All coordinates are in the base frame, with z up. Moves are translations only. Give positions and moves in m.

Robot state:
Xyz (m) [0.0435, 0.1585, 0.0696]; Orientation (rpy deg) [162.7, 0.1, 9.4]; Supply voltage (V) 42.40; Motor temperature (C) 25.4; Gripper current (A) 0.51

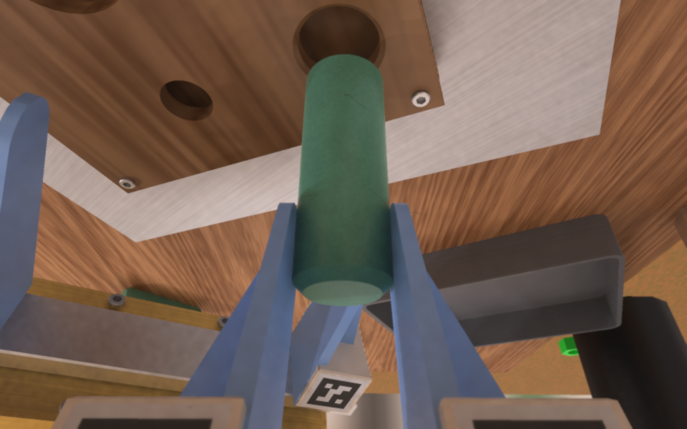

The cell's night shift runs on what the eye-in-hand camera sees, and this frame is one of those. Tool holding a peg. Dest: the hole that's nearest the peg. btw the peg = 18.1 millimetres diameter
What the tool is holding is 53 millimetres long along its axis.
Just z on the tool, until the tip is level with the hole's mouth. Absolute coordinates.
[0.0435, 0.1585, 0.0646]
